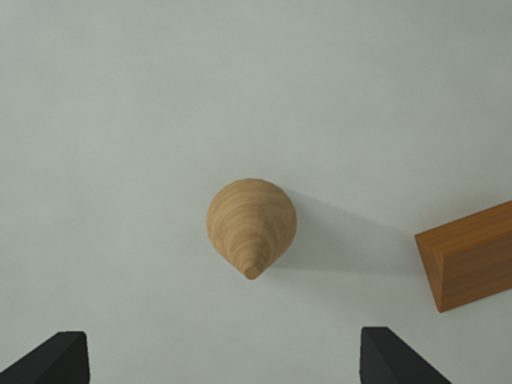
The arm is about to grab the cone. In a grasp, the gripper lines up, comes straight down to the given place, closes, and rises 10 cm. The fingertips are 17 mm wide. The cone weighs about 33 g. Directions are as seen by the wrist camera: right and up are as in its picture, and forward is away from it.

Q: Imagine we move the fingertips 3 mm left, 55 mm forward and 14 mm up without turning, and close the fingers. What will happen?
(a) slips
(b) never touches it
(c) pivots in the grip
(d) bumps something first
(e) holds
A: e

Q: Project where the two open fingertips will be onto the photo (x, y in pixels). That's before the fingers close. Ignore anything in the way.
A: (139, 266) and (318, 263)

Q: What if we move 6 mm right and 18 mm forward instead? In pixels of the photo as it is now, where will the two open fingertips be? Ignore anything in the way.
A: (131, 331) and (362, 328)

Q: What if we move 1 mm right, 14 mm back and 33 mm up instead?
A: (65, 246) and (378, 241)

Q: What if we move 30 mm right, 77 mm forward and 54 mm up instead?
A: (219, 176) and (376, 175)
